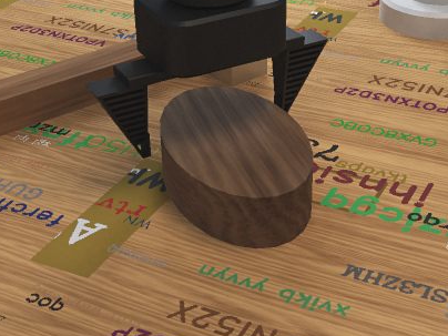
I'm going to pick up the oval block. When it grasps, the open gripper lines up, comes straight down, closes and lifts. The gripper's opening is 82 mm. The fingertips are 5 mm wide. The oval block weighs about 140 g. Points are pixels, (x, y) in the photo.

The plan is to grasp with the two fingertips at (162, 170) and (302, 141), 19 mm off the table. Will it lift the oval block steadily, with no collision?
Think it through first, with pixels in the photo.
Way in: clear.
The fingers overlap it by 11 mm from their tips.
Width at the pads: 76 mm
Once gripped, the pads press on it head-on.
Weight: about 140 g
Center of mass: (234, 159), 2 mm horizontally from the middle of where it's gripped
The pads can hold that.
Answer: Yes
